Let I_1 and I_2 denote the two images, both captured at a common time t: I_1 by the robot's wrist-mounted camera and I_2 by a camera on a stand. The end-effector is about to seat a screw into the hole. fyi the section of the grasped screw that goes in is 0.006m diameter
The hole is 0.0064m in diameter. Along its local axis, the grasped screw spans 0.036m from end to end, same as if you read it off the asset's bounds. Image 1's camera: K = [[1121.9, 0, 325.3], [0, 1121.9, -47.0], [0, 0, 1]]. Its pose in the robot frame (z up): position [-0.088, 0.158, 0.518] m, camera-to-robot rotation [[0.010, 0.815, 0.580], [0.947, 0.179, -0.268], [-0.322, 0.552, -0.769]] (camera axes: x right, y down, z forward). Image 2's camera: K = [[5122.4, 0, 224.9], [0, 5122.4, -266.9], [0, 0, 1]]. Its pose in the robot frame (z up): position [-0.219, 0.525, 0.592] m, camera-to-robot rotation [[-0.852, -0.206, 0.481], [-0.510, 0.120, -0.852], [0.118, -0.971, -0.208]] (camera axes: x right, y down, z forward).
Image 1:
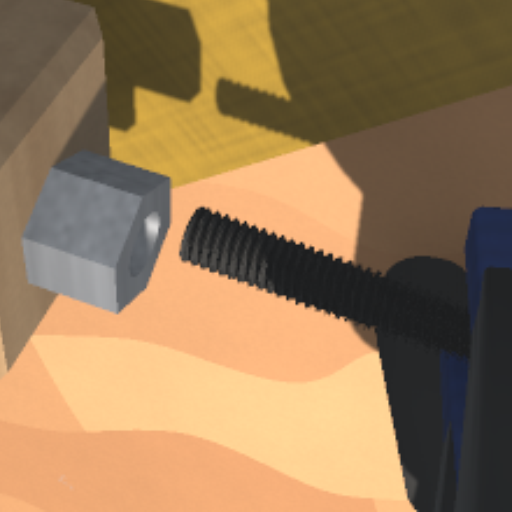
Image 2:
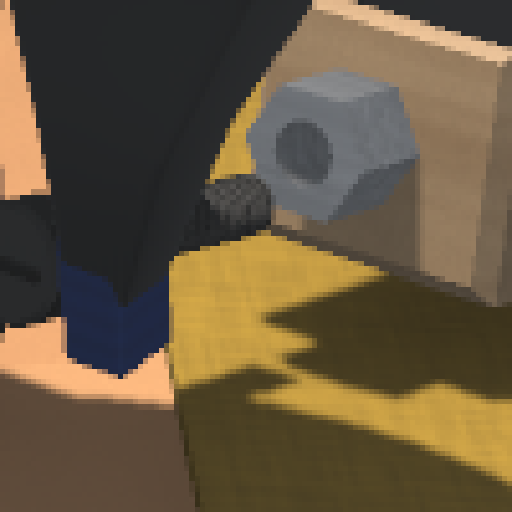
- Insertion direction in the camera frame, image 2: [0.58, -0.10, 0.81]
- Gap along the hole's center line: 2.4 mm
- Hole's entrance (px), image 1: (144, 244)
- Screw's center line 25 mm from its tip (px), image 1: (425, 319)
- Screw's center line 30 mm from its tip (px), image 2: (50, 254)
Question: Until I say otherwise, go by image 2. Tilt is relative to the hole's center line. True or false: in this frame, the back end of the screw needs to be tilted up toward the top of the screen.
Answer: False
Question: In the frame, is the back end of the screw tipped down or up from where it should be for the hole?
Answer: up
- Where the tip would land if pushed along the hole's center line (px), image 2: (266, 199)
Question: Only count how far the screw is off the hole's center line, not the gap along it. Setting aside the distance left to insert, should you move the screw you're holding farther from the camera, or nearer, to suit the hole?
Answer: Nearer
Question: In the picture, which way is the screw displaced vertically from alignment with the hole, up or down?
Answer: Down
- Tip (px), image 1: (191, 233)
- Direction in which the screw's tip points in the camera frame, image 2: [0.60, -0.08, 0.79]
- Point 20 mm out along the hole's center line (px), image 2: (178, 190)
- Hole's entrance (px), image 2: (303, 153)
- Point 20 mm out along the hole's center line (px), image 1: (340, 309)
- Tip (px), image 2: (251, 203)
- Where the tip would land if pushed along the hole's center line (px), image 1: (169, 225)
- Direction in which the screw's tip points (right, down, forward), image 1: [-0.94, -0.28, 0.21]
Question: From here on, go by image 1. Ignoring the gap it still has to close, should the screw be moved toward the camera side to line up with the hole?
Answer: Yes
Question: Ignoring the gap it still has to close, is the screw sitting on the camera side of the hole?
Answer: No
